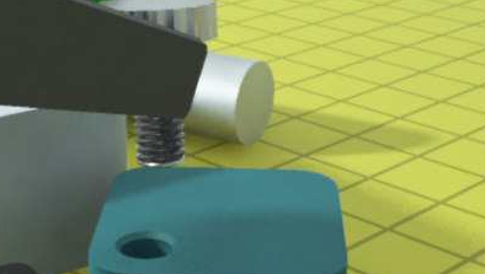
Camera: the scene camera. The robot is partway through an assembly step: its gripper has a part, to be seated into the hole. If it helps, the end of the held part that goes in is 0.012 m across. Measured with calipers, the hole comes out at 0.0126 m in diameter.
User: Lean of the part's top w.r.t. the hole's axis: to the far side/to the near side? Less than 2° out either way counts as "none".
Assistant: Far side
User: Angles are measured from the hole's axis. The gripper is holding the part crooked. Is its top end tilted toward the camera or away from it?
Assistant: away
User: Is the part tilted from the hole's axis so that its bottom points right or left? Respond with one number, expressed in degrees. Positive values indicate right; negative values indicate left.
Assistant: +2
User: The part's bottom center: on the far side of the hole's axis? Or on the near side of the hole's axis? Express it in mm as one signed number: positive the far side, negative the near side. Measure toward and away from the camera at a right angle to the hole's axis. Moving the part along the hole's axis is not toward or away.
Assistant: +0.5
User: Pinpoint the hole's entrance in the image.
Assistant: (146, 244)
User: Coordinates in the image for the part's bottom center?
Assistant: (160, 161)
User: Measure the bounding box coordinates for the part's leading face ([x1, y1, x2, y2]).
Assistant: [136, 155, 185, 167]
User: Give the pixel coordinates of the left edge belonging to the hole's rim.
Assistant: (120, 245)
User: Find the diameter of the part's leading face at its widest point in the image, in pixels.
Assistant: 49 px
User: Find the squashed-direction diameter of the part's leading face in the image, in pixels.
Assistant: 12 px
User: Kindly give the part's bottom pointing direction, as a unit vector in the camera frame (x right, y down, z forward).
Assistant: [0.03, 0.99, 0.15]
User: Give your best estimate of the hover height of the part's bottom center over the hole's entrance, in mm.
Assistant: 21.1 mm
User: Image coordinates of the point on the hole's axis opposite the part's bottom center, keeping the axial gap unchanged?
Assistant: (146, 162)
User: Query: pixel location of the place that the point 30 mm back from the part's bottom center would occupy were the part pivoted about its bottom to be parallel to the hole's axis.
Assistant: (160, 39)
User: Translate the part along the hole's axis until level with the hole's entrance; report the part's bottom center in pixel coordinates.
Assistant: (161, 243)
